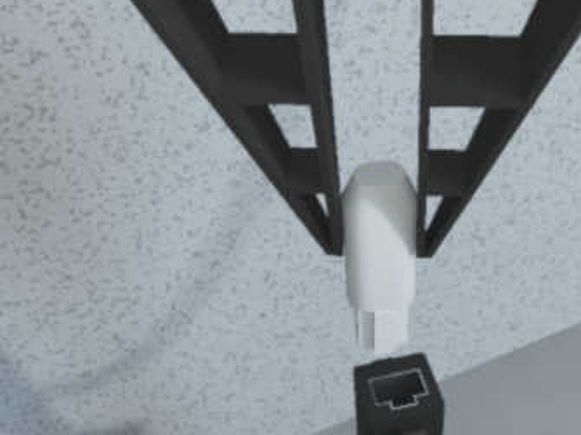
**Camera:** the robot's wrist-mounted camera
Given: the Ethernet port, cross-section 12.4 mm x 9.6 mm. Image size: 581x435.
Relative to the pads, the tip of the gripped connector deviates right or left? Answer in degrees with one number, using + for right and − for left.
-1
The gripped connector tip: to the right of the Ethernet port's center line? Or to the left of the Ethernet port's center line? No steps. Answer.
Left
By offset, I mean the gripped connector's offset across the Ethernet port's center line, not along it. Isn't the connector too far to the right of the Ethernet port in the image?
No
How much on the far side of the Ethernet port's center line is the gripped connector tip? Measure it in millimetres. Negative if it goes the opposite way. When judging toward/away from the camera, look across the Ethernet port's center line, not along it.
7
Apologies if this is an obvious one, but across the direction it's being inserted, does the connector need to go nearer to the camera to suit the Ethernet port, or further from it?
nearer
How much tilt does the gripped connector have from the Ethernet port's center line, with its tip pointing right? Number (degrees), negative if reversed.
0
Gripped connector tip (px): (380, 337)
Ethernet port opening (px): (398, 386)
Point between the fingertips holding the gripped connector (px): (379, 245)
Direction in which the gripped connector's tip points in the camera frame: [0.00, 0.70, 0.71]
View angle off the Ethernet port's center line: 38°
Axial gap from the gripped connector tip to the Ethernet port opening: 10 mm
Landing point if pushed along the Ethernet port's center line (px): (381, 363)
